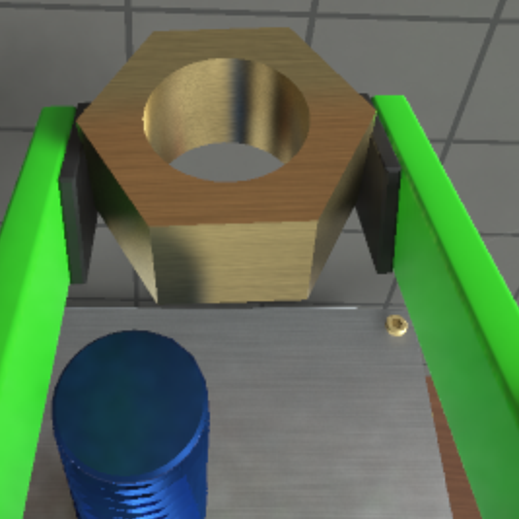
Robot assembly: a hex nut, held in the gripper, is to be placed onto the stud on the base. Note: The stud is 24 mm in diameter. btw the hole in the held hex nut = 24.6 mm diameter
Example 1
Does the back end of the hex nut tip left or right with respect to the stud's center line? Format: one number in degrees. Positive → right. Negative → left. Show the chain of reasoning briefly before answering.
Leading end at (226, 199)
20 mm back along its center line: (226, 117)
If it were straight, that would be at (230, 116)
The difference has a component of 4.2 px left
At about 6.75 px/mm, that's 4.2 / 6.75 = 0.6 mm
Its back end leans asin(0.6 / 20) = 2° that way, so its leading end points right
Final answer: -2

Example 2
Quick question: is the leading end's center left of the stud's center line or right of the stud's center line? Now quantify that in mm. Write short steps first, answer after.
Leading end at (226, 199), stud at (129, 399)
Gap along the axis ≈ 8.7 mm
Pushed straight on, it lands at (225, 229)
Its miss has a component of 97.2 px right
Scale that way ≈ 6.27 px/mm
Offset = 97.2 / 6.27 = 15.5 mm
Final answer: Right, 15.5 mm

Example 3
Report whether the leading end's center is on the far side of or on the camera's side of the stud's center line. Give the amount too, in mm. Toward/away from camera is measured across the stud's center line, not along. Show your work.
Leading end at (226, 199), stud at (129, 399)
Gap along the axis ≈ 8.7 mm
Pushed straight on, it lands at (225, 229)
Its miss has a component of 166.4 px away from the camera
Scale that way ≈ 5.61 px/mm
Offset = 166.4 / 5.61 = 29.7 mm
Final answer: Far side, 29.7 mm

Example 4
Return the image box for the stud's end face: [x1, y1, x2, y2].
[55, 332, 203, 475]

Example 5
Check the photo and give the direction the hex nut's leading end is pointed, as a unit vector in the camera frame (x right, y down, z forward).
[0.02, 0.70, 0.72]

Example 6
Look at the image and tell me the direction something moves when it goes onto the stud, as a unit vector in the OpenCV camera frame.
[-0.02, 0.70, 0.71]

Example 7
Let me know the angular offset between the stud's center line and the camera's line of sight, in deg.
24°

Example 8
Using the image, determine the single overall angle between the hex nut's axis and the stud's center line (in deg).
2°
